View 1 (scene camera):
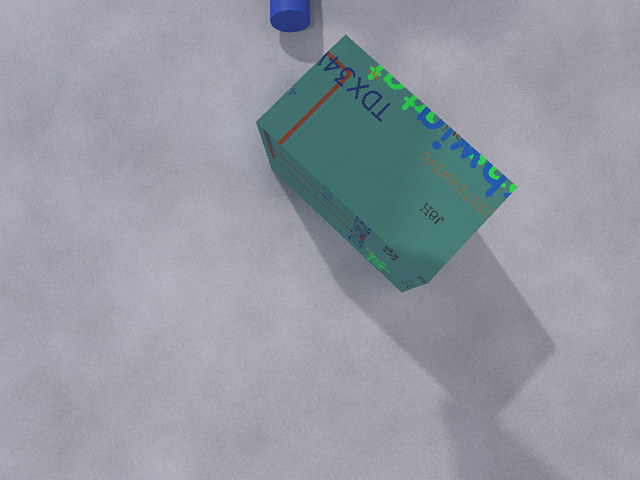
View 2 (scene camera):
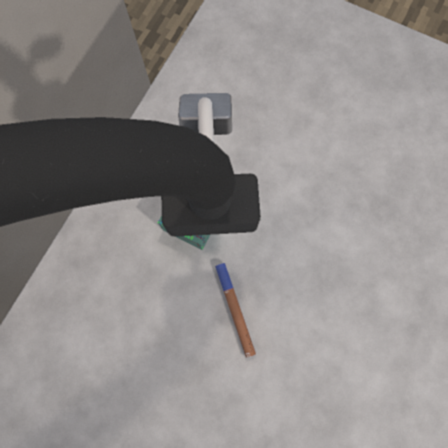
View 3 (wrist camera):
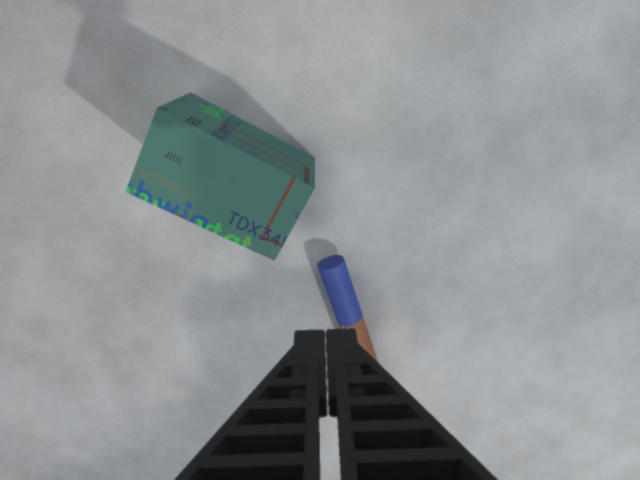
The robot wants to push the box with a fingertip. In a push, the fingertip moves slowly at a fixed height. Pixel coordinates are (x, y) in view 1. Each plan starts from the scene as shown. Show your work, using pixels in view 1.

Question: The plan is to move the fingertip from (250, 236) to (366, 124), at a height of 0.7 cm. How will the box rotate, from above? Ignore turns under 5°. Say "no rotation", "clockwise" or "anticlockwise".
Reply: Center of mass: (376, 177)
Looking along the push, its line passes 2.0 cm left of the center of mass.
Pushing on the left turns it clockwise.
Answer: clockwise

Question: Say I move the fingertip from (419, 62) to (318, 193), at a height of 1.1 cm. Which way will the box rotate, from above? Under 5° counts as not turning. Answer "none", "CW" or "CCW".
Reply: Center of mass: (376, 177)
Looking along the push, its line passes 1.5 cm right of the center of mass.
Pushing on the right turns it counterclockwise.
Answer: CCW

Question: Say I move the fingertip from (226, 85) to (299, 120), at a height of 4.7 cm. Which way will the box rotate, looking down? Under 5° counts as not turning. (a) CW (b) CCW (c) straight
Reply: Center of mass: (376, 177)
The line of the push goes through the center of mass.
That leaves almost no lever to turn it.
Answer: c
